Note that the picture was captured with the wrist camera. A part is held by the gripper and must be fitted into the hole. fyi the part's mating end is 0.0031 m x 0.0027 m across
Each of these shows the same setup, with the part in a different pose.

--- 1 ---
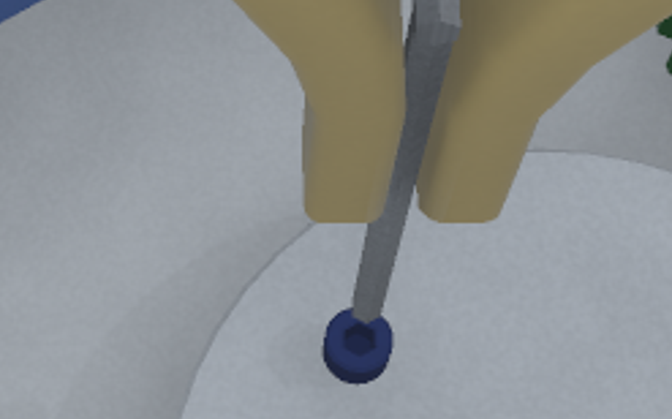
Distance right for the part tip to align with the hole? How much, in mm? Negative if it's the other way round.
0
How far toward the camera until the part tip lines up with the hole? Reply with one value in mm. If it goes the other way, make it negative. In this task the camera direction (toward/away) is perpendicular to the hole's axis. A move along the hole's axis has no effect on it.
0
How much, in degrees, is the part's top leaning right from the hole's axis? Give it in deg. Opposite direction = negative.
0
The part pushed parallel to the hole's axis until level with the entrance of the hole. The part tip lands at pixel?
[359, 338]

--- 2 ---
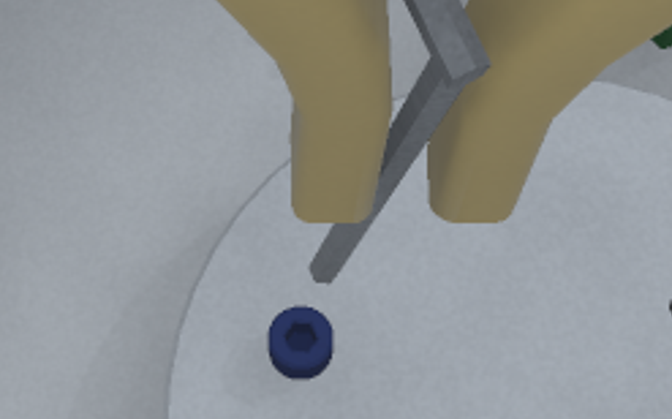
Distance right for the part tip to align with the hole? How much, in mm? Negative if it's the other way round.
-2
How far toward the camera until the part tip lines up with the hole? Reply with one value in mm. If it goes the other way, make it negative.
2
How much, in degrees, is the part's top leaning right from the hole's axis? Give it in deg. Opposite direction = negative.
8
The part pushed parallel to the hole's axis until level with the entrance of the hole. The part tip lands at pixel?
[321, 319]

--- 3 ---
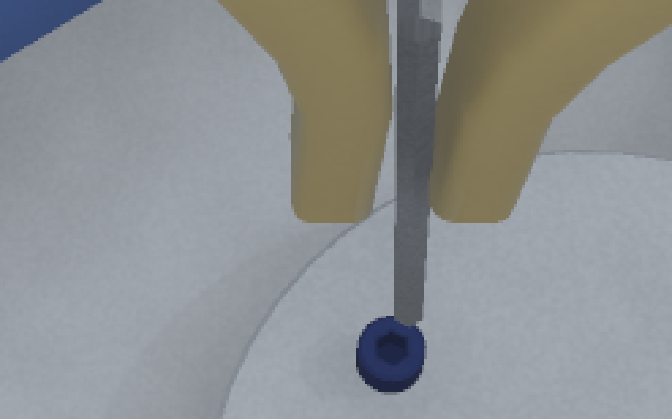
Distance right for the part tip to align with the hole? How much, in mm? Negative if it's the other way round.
-1
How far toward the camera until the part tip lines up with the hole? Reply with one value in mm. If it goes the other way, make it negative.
1
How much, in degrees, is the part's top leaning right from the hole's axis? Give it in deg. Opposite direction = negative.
-3
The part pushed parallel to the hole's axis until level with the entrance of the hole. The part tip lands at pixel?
[403, 342]

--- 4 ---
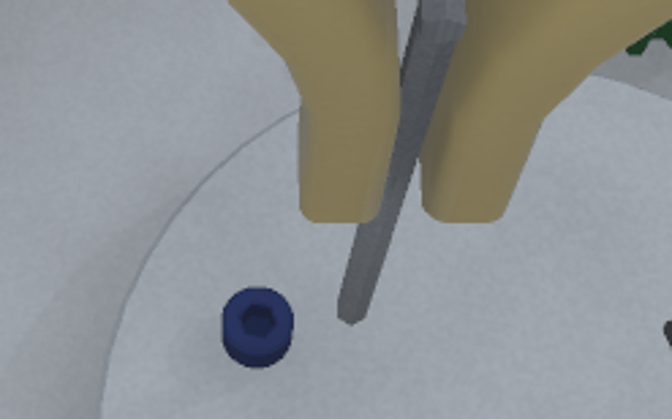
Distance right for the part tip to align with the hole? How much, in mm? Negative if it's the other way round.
-9
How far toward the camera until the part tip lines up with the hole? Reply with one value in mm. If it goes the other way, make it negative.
2
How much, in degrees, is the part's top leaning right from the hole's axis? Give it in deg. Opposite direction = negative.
1
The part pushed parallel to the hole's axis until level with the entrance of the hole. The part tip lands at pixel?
[350, 311]

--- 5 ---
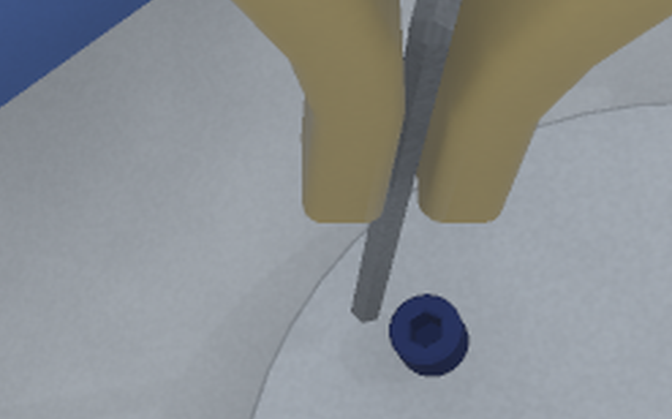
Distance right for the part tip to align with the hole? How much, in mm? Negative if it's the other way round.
5
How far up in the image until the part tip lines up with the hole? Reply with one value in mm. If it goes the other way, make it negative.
-2
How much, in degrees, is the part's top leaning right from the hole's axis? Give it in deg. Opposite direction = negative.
17
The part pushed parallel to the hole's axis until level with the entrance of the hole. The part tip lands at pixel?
[367, 310]

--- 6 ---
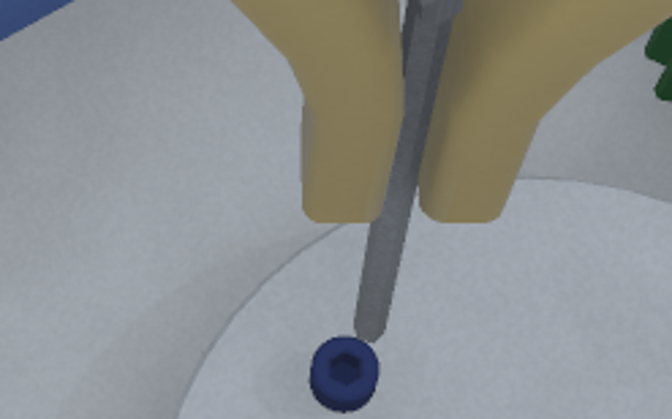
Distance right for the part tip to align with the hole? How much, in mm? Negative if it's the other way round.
-1
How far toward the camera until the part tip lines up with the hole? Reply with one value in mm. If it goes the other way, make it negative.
1
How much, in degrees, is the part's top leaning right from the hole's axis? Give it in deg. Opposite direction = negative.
-1
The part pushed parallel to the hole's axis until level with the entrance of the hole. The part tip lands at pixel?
[360, 361]

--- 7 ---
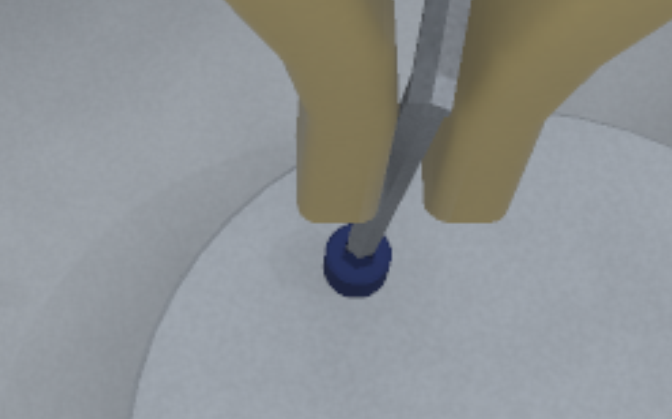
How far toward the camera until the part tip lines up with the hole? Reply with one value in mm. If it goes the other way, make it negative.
-4
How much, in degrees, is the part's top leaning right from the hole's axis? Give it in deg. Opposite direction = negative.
2
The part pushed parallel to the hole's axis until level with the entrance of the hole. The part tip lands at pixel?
[353, 282]

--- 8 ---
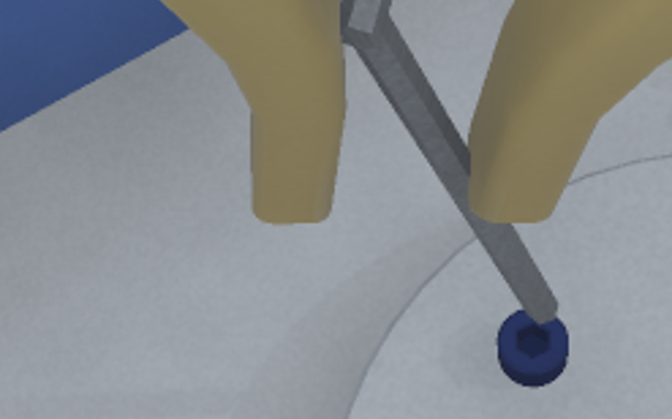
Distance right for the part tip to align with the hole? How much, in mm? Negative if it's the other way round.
-1
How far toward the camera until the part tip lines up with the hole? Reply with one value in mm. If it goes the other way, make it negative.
0
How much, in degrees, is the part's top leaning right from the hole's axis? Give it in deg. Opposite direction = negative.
-12
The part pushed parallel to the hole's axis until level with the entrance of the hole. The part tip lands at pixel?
[543, 336]
